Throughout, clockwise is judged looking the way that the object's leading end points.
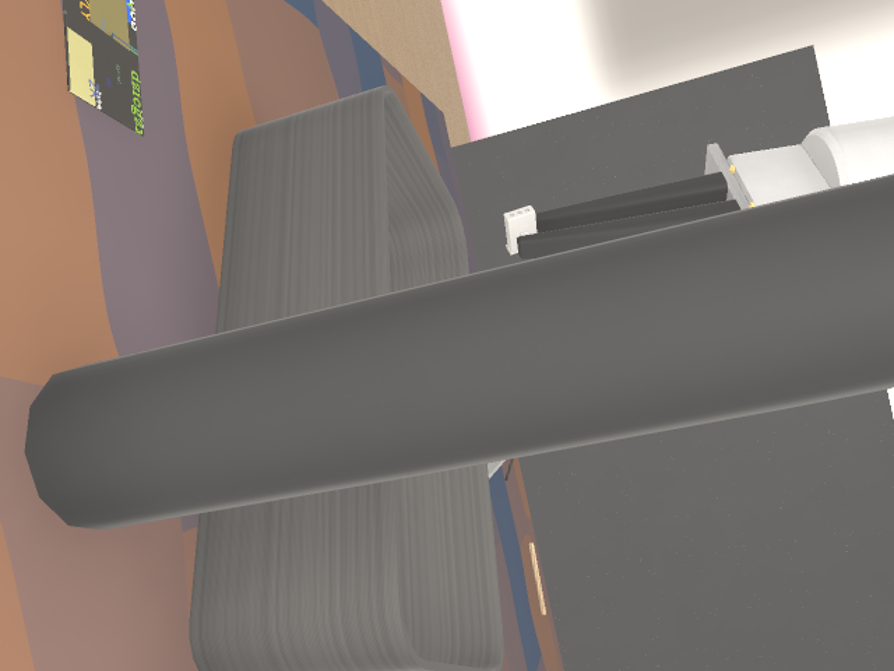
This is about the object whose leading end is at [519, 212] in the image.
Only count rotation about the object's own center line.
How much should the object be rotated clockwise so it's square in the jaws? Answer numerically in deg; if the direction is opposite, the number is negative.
-16
